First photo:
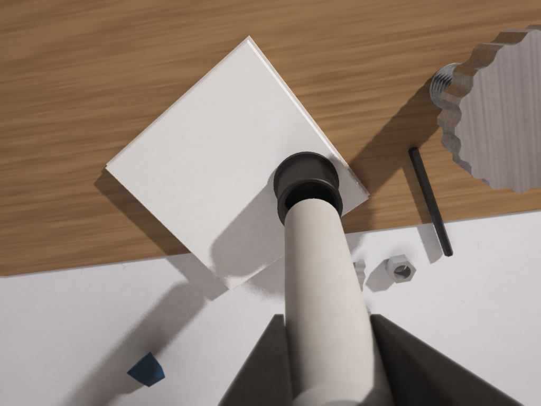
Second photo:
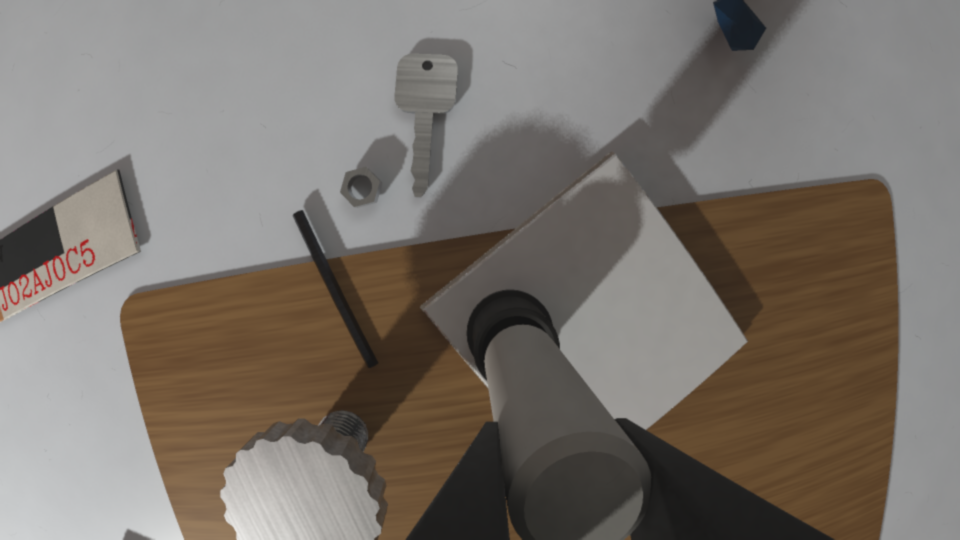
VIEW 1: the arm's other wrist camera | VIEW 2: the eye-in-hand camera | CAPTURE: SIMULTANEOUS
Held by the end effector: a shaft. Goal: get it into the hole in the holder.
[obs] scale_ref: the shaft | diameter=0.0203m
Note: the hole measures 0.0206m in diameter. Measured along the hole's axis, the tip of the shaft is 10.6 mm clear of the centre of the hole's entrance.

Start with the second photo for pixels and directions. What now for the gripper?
It's lined up and straight, so slide it straight in.
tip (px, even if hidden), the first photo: (311, 221)
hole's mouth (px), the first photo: (310, 209)
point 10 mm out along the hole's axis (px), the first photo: (311, 220)
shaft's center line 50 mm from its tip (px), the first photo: (324, 311)
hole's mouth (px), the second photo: (517, 350)
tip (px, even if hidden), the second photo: (521, 359)
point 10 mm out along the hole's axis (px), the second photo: (520, 359)
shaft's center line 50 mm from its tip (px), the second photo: (548, 423)
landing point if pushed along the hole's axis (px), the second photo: (517, 350)
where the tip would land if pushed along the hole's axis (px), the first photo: (309, 209)
